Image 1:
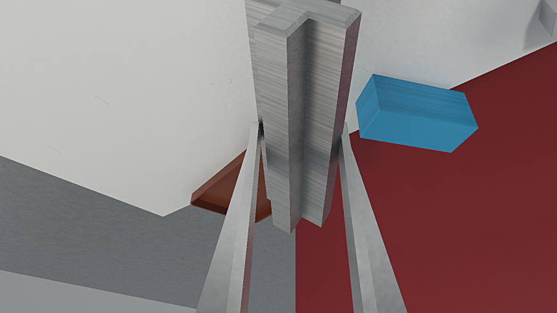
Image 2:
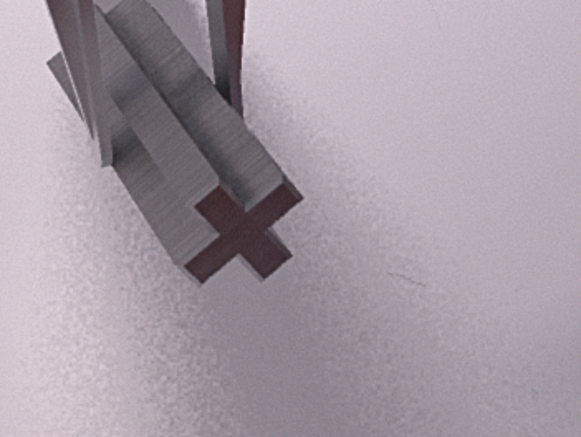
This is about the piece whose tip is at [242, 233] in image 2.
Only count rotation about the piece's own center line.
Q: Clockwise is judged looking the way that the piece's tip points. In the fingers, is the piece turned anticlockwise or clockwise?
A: Clockwise
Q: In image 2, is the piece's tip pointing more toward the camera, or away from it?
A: Toward
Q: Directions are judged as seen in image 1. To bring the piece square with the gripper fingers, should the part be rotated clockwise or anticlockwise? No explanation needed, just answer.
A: Anticlockwise
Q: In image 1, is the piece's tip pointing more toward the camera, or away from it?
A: Away
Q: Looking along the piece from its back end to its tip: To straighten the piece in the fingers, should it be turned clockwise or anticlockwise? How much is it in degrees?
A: Anticlockwise, 31°
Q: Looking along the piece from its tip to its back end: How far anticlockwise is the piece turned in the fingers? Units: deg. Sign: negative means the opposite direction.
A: 31
